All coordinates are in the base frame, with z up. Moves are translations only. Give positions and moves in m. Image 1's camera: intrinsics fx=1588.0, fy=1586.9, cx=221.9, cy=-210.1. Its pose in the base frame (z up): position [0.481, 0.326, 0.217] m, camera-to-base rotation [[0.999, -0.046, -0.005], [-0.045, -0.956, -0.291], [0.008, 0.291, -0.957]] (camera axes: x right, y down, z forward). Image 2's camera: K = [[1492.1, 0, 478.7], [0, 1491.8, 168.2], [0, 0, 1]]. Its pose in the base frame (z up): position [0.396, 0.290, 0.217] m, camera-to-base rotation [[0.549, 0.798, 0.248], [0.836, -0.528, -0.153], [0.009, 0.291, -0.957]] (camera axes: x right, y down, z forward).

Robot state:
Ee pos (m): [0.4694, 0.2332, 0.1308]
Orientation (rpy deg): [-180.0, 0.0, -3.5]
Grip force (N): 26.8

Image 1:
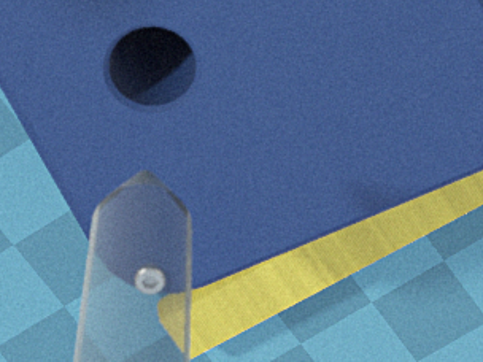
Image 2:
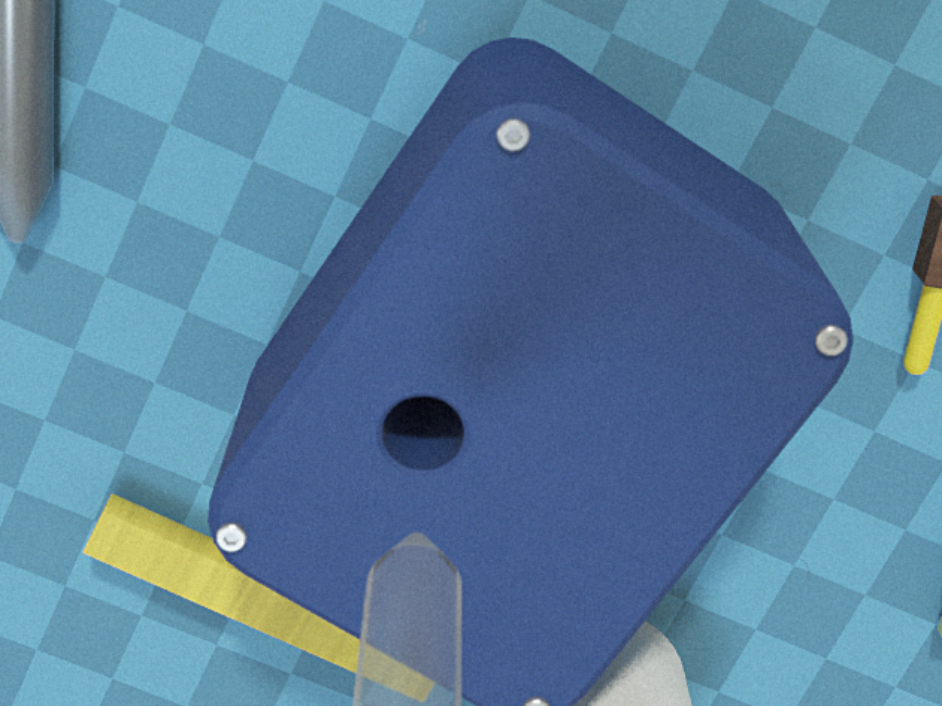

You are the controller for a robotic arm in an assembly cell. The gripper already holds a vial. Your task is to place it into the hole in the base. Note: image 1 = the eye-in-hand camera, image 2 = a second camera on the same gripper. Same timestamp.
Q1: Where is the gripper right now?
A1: [0.4694, 0.2332, 0.1308]
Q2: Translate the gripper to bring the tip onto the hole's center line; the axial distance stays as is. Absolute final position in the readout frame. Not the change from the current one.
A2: [0.4692, 0.2333, 0.1308]
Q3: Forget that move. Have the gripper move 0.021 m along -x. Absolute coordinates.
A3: [0.4484, 0.2332, 0.1308]
